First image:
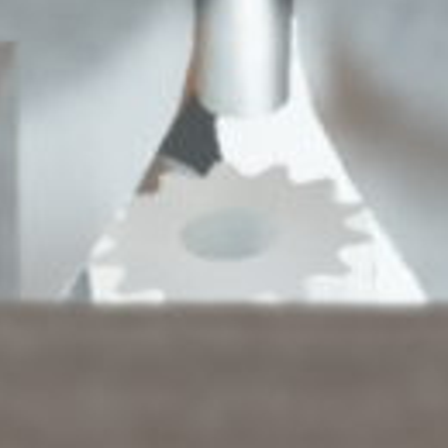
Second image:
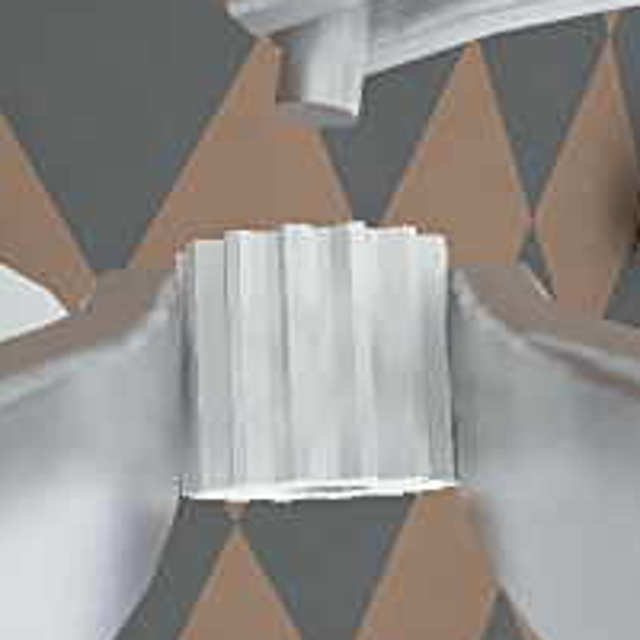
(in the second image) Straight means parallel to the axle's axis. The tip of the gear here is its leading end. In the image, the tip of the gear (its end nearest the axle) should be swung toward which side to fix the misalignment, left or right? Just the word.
right

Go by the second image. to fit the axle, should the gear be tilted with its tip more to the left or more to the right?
right

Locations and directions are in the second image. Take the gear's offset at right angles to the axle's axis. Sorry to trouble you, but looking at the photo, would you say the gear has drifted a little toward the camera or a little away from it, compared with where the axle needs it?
toward

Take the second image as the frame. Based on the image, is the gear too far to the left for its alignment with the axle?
No

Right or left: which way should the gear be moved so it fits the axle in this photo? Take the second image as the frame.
left

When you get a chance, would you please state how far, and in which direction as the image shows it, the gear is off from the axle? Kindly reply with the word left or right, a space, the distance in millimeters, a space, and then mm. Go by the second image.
right 1.1 mm
